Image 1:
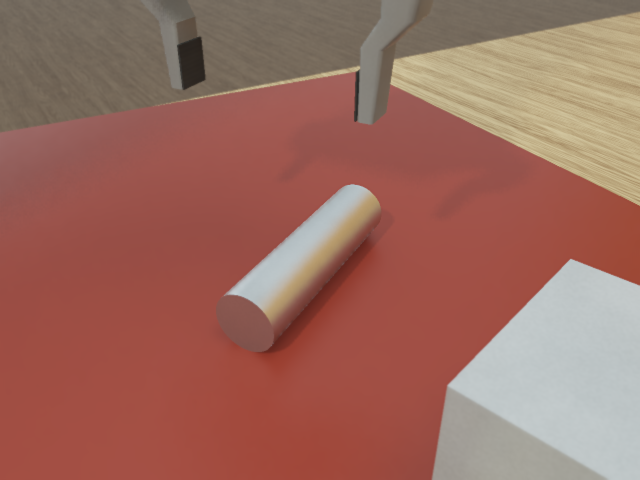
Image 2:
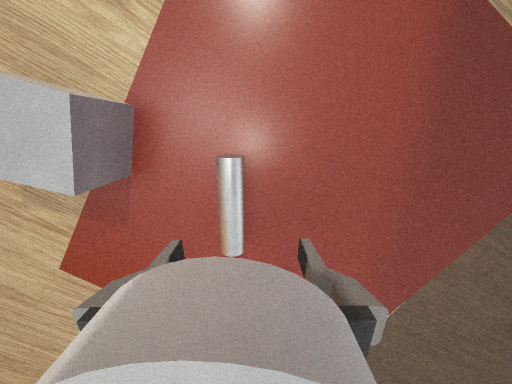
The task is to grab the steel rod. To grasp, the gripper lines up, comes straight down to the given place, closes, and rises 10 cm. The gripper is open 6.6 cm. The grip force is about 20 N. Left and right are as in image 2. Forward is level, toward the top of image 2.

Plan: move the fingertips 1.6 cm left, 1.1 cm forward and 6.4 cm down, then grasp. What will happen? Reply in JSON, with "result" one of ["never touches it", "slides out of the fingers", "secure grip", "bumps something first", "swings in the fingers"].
{"result": "secure grip"}
